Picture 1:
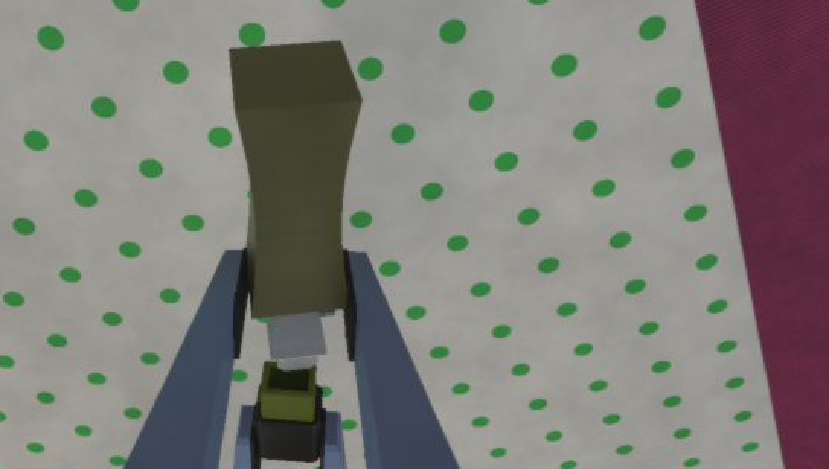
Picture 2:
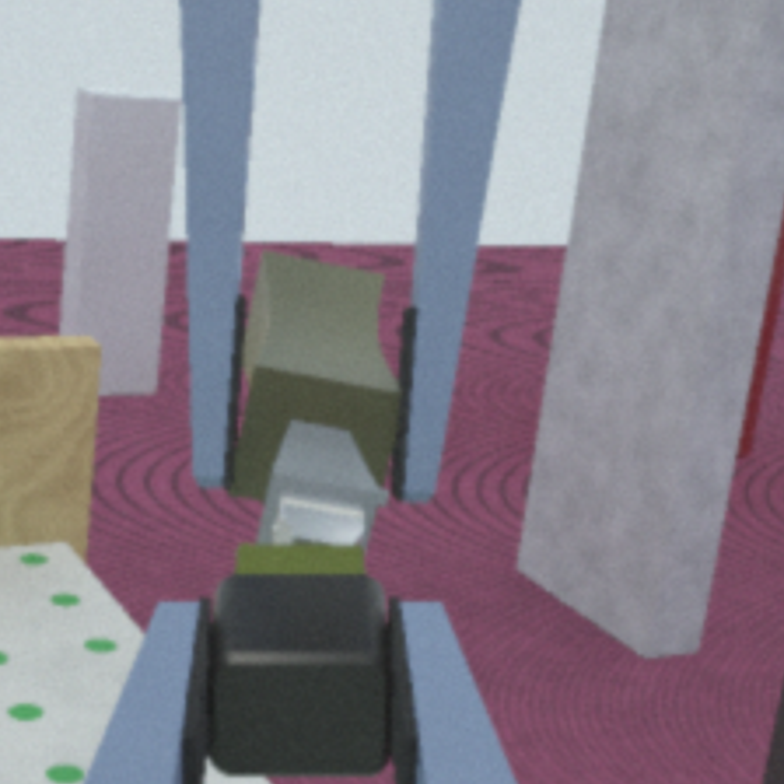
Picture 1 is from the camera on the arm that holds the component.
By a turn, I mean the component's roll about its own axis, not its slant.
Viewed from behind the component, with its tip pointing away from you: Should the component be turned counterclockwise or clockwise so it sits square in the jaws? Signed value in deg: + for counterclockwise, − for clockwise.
-7.8
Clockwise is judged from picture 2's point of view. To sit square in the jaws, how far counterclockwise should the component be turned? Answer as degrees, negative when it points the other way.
7.8
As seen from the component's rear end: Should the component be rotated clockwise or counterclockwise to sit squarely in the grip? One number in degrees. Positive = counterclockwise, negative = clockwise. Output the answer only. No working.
-7.8
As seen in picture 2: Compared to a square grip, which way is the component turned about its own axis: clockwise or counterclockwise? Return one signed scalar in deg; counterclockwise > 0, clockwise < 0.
-7.8
